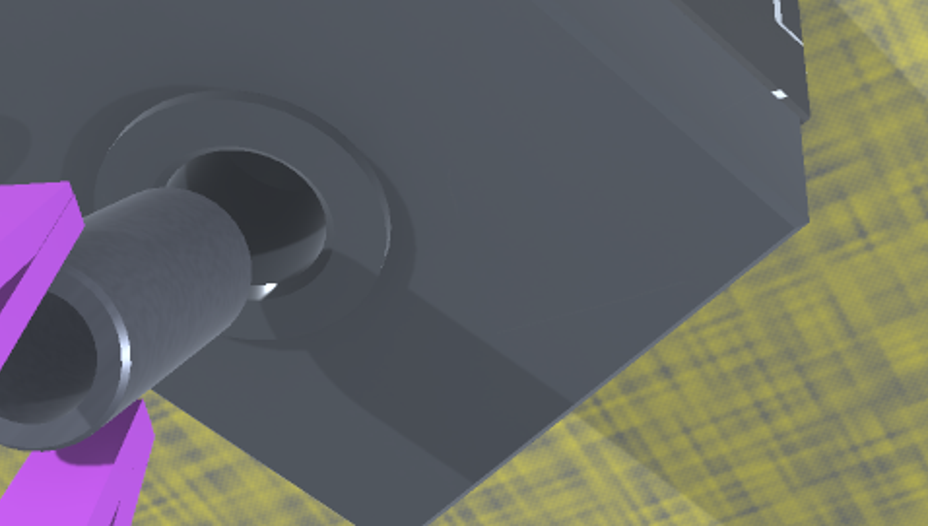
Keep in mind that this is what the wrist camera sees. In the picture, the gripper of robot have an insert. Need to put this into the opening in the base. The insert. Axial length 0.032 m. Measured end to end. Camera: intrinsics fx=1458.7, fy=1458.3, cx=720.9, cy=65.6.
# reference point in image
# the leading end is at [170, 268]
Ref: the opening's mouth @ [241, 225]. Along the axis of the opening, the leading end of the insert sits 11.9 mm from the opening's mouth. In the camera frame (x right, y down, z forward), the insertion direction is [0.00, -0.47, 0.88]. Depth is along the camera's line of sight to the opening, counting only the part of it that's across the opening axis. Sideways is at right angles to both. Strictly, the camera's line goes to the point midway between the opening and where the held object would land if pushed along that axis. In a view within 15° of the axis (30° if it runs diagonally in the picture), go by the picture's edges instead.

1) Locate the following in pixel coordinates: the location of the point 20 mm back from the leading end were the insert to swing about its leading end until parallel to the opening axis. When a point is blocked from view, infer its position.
[103, 388]

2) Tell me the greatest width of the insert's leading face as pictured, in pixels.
165 px

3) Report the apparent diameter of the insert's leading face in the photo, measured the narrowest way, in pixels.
156 px

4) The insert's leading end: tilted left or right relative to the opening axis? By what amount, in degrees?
right, 13 degrees

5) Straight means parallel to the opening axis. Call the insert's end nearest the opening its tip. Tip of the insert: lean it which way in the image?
Left

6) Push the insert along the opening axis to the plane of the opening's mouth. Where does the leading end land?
[203, 208]

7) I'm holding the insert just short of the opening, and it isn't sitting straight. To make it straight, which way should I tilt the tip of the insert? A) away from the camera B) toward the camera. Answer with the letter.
B

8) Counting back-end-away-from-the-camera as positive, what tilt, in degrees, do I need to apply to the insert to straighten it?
18 degrees

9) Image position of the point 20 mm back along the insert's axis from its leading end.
[87, 319]

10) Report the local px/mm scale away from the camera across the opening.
6.8
